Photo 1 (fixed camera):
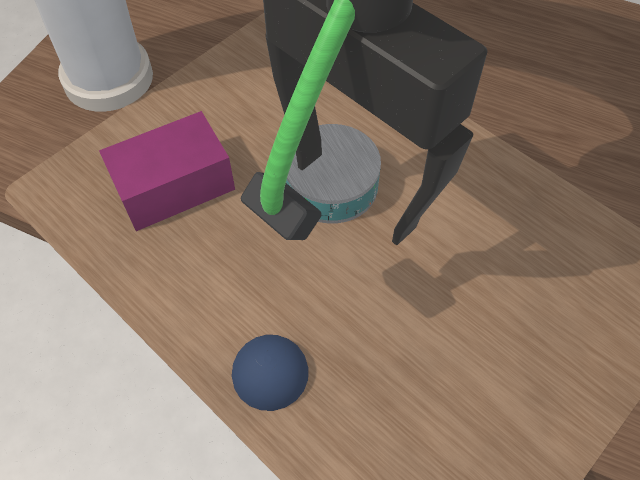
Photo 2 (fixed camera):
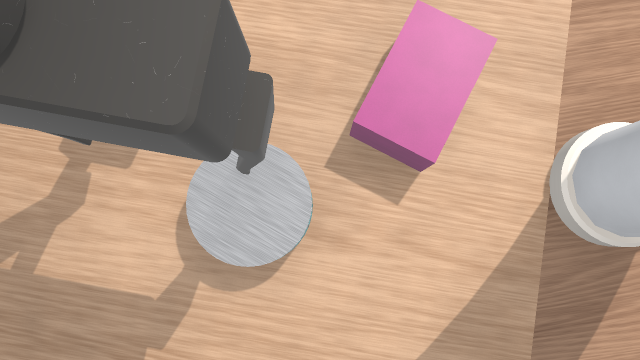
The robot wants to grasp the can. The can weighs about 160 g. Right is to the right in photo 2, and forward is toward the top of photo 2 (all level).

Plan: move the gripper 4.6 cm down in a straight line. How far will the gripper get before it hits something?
About 2.8 cm
